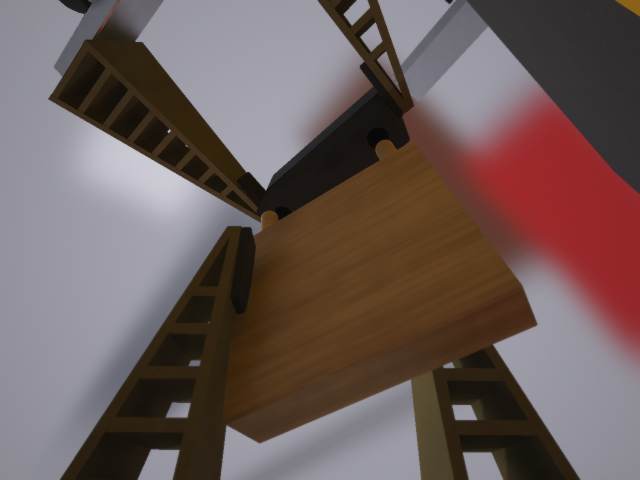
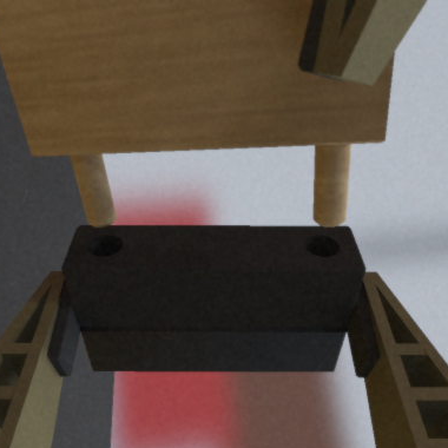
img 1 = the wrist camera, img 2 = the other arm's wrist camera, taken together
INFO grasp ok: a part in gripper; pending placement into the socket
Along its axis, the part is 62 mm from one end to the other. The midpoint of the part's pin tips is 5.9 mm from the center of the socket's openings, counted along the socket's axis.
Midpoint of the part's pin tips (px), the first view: [324, 183]
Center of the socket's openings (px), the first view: [327, 179]
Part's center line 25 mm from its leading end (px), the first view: [336, 235]
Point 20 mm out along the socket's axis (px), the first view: [321, 212]
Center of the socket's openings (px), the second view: [213, 245]
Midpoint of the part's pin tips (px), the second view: [209, 222]
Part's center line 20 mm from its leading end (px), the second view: [195, 93]
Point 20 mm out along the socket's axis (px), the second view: [213, 138]
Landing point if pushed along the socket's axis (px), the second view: [210, 250]
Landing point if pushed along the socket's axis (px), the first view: [325, 175]
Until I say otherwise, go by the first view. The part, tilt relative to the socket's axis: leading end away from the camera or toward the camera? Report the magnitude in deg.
2° toward
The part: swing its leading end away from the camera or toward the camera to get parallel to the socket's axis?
Away
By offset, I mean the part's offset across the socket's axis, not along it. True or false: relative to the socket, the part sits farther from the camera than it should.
False
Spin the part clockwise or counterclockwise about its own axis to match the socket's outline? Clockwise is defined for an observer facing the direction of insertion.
Counterclockwise
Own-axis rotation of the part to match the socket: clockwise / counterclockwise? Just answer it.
Counterclockwise
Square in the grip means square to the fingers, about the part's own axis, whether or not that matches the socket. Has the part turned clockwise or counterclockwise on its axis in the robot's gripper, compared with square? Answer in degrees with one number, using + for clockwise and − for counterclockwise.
-32
